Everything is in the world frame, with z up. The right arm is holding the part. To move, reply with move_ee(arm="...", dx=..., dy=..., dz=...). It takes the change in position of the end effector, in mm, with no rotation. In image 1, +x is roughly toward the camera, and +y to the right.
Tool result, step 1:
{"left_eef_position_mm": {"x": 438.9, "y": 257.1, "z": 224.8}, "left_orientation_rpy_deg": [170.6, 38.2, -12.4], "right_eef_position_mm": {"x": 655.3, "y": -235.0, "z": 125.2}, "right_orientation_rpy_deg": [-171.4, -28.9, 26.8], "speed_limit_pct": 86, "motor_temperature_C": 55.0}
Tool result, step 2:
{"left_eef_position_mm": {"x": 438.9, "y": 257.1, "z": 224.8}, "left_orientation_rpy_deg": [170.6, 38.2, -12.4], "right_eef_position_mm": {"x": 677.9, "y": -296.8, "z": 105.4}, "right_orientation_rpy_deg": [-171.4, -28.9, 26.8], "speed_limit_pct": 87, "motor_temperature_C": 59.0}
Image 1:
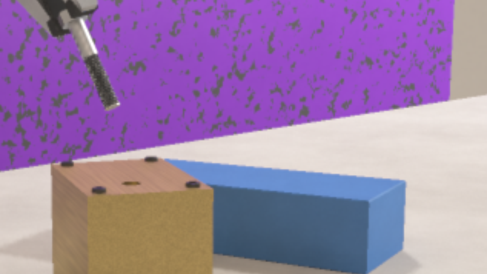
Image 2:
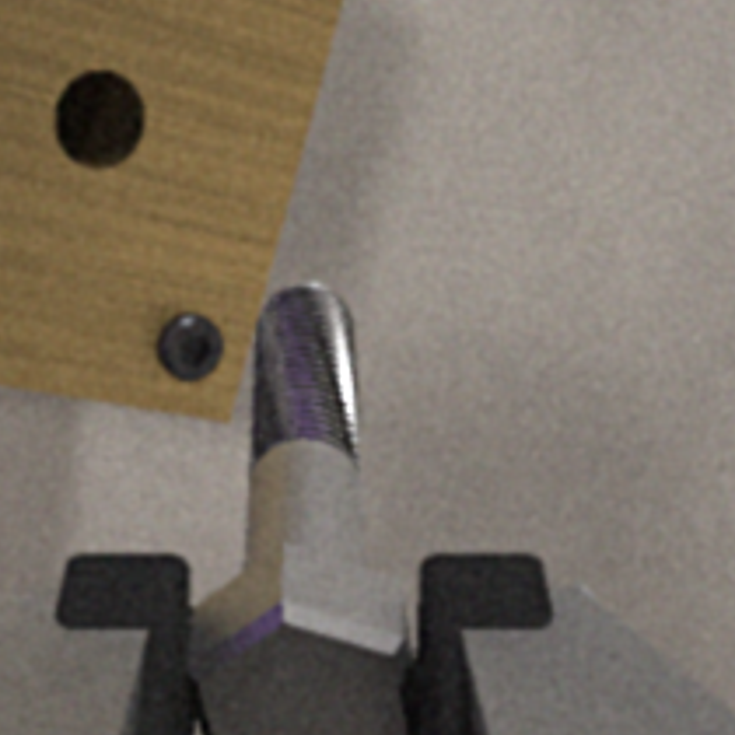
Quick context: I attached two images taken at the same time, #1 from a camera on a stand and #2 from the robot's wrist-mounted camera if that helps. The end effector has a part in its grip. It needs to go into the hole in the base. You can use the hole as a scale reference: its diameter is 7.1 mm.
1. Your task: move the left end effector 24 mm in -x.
move_ee(arm="left", dx=-24.0, dy=0.0, dz=0.0)
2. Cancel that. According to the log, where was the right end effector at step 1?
{"x": 655.3, "y": -235.0, "z": 125.2}
